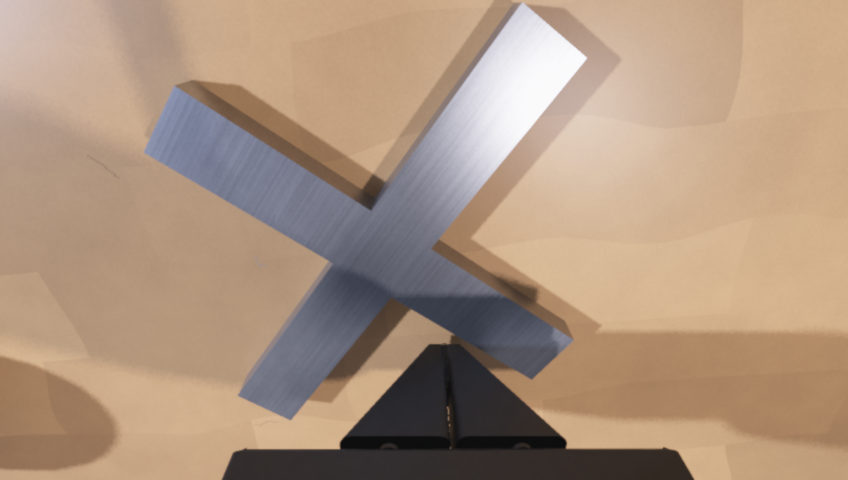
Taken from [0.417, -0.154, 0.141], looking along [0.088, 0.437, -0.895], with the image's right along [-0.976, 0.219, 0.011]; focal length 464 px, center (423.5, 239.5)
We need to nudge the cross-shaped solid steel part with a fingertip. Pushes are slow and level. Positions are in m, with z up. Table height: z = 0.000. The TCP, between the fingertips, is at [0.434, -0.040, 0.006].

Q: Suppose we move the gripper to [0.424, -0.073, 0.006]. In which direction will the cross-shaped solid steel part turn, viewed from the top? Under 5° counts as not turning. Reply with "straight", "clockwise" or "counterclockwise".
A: counterclockwise

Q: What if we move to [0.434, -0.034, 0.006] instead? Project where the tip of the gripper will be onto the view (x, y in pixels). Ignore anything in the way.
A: [447, 367]

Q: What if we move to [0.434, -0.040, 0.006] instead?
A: [442, 355]
